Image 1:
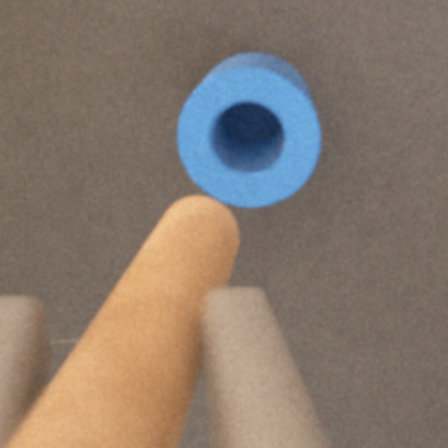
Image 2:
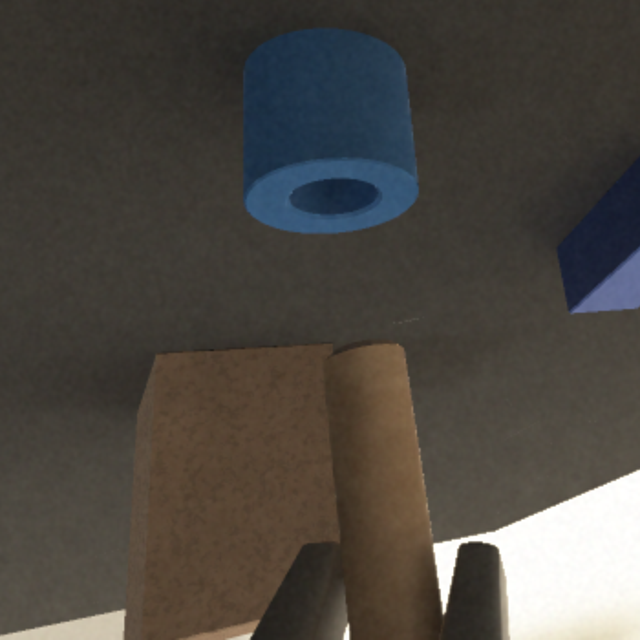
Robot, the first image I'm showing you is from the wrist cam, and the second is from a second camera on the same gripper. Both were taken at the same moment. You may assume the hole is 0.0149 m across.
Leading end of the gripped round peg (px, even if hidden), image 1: (201, 230)
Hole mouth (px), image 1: (247, 139)
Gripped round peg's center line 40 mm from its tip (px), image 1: (113, 416)
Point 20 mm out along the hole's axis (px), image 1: (241, 168)
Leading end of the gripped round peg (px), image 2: (362, 349)
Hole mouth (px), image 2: (334, 199)
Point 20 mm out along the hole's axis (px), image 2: (340, 305)
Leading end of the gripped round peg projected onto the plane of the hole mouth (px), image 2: (351, 177)
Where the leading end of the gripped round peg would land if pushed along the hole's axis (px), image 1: (221, 170)

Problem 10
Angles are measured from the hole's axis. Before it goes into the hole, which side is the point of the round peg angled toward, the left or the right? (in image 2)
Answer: It's angled toward the left.

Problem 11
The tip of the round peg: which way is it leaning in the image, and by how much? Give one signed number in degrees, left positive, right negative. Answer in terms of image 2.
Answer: 3°

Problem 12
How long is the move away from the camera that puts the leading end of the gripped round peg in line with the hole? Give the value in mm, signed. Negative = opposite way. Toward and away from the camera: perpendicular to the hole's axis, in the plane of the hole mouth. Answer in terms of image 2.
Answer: 8.1
